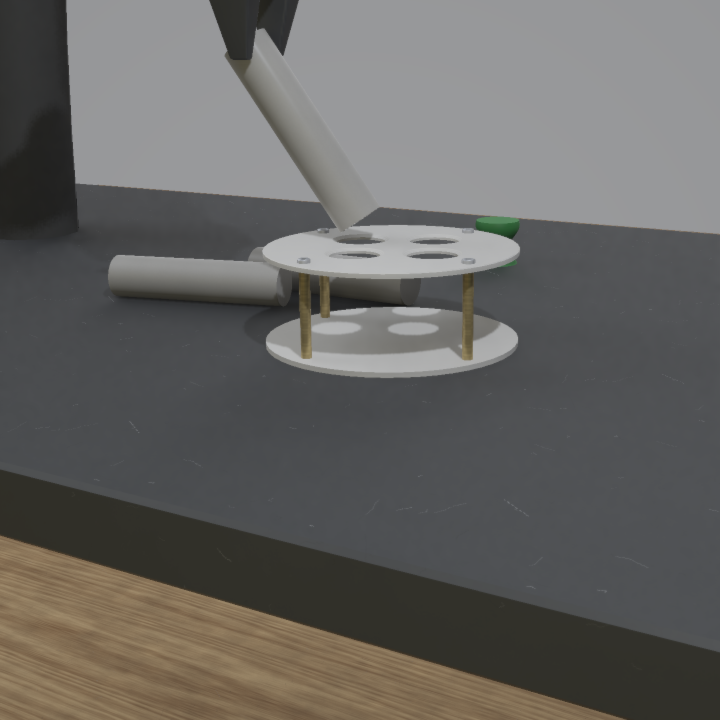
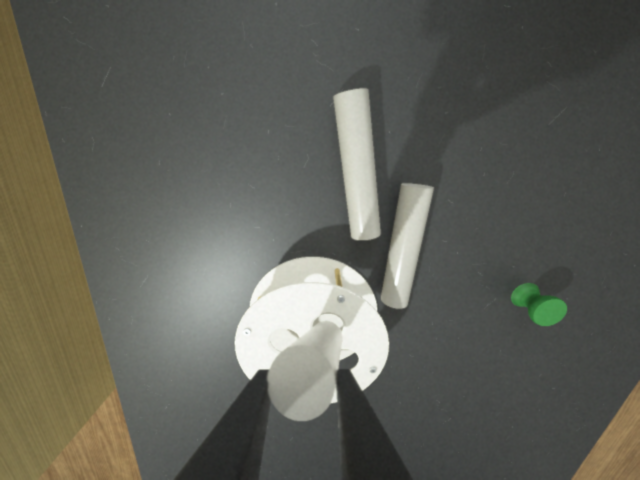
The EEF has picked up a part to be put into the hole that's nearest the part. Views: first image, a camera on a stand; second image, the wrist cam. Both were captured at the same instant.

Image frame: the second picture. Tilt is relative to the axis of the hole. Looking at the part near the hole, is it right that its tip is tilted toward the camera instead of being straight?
No
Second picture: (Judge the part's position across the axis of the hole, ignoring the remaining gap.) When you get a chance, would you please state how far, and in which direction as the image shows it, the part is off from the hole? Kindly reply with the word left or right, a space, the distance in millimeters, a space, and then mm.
left 1 mm
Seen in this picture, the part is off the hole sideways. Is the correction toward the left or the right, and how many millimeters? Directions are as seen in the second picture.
Toward the right, 1 mm
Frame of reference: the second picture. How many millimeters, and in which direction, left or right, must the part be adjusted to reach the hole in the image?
1 mm, right
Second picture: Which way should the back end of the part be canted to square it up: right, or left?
It should be canted right.
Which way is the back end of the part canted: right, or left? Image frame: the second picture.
It's canted left.
